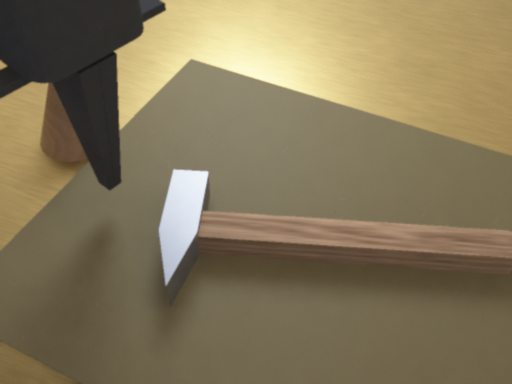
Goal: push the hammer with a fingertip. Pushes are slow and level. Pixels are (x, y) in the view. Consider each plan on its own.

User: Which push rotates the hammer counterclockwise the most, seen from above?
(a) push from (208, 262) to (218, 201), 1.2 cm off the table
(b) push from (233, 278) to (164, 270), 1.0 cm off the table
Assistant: (a)

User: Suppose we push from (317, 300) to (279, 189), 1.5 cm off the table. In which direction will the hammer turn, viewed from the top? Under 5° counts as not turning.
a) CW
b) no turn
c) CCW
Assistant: c

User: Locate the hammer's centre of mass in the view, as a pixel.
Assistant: (204, 226)
